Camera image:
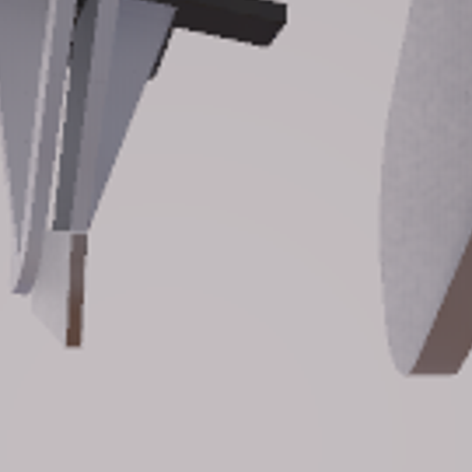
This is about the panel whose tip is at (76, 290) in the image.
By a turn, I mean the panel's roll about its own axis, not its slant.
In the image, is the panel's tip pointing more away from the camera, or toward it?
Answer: toward
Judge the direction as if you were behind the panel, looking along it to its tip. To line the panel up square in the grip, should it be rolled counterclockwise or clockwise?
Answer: counterclockwise
